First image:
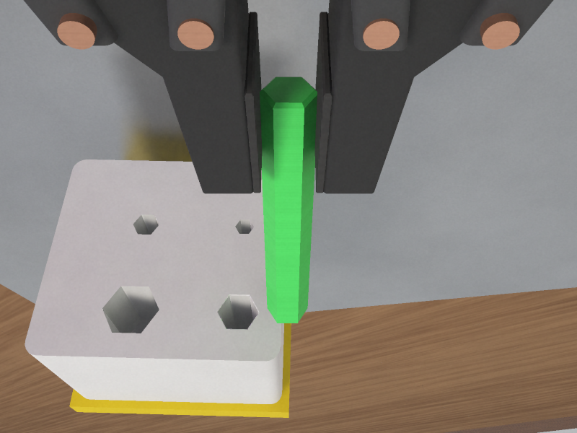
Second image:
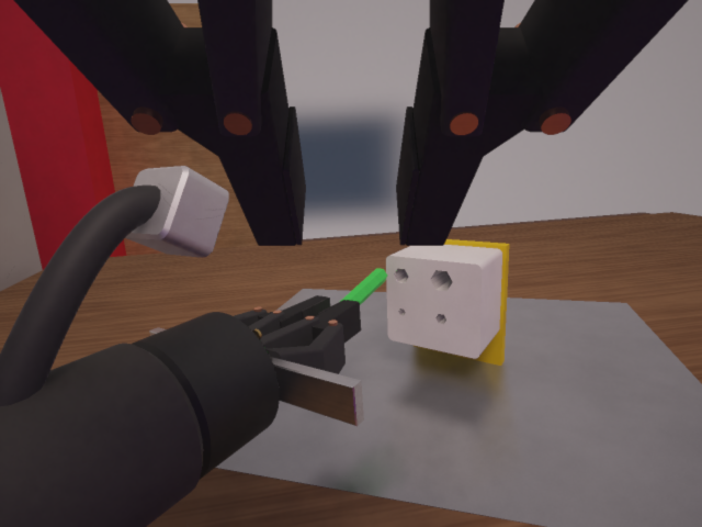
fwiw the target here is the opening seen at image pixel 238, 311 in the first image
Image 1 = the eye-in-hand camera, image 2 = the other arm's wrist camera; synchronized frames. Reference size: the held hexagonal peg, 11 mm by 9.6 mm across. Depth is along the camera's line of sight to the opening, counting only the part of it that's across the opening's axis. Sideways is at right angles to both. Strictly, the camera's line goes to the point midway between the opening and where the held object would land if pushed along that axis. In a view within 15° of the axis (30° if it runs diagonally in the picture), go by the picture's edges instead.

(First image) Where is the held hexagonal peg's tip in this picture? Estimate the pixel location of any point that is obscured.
(287, 309)
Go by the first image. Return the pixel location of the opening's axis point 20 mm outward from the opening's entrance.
(232, 281)
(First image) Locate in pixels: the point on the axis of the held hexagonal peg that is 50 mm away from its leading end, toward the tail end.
(288, 174)
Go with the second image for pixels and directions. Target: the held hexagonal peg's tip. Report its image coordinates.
(381, 274)
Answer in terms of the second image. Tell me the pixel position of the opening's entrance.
(401, 275)
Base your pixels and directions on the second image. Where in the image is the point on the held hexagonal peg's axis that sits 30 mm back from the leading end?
(360, 293)
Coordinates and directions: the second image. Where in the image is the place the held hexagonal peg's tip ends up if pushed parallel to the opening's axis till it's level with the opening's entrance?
(384, 272)
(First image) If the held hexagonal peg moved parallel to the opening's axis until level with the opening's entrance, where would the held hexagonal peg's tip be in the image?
(287, 314)
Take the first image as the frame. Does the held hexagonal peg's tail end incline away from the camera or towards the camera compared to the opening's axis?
away
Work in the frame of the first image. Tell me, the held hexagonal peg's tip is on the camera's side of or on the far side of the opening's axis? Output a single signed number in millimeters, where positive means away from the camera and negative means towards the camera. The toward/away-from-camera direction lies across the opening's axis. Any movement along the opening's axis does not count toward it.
-2.6
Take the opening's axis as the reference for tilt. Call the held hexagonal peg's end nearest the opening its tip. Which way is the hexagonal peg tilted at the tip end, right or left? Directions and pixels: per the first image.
Left
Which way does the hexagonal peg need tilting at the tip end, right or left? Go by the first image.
Right
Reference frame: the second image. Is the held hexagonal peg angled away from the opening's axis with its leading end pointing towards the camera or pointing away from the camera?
towards
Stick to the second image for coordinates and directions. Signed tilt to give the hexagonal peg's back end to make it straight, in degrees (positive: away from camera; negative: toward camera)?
-6°
